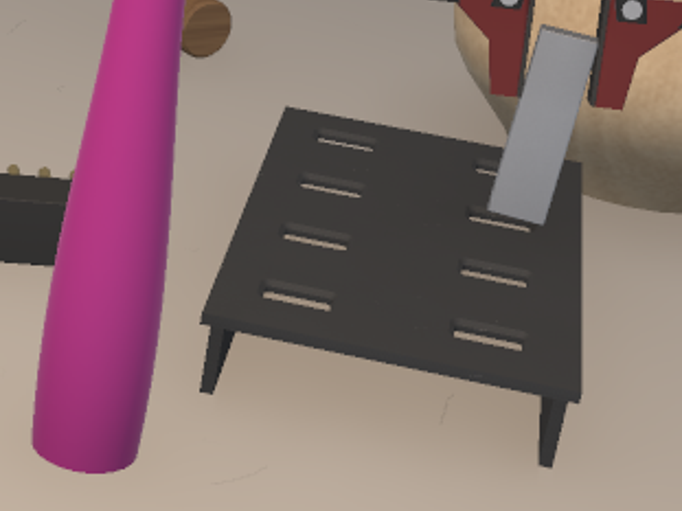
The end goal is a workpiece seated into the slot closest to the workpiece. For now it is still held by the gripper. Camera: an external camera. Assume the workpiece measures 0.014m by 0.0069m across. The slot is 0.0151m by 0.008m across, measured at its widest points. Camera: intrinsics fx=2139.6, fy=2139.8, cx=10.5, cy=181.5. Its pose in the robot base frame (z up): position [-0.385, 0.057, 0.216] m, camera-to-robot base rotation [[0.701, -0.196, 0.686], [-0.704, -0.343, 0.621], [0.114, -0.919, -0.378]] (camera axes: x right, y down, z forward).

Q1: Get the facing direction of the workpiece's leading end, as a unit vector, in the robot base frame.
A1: [-0.11, 0.02, -0.99]
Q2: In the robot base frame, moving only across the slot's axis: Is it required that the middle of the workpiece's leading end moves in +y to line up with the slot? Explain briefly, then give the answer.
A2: Move right ≈ -3.3 mm, along [0.47, -0.88, 0.00]
Move away from the camera ≈ -0.1 mm, along [0.88, 0.47, 0.00]
y: -3.3 × -0.88 + -0.1 × 0.47 = 2.9 mm
=> Yes
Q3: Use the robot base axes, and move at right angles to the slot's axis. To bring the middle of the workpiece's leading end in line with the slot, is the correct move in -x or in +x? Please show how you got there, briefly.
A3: Move right ≈ -3.3 mm, along [0.47, -0.88, 0.00]
Move away from the camera ≈ -0.1 mm, along [0.88, 0.47, 0.00]
x: -3.3 × 0.47 + -0.1 × 0.88 = -1.6 mm
=> -x
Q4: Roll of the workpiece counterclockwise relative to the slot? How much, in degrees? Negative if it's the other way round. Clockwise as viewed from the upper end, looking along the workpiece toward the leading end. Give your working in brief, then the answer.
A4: Across its leading end, its midline runs from (487, 207) to (543, 221)
Matched to the slot, that would run from (487, 207) to (543, 221)
So it's rolled about 0°
=> 0
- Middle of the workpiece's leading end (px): (515, 214)
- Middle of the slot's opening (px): (500, 218)
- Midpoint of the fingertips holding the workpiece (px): (554, 99)
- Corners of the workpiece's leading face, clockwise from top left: (488, 203), (543, 217), (543, 225), (487, 210)
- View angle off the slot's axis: 69°
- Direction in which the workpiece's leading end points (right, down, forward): [-0.20, 0.93, 0.31]
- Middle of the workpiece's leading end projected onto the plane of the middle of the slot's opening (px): (514, 220)
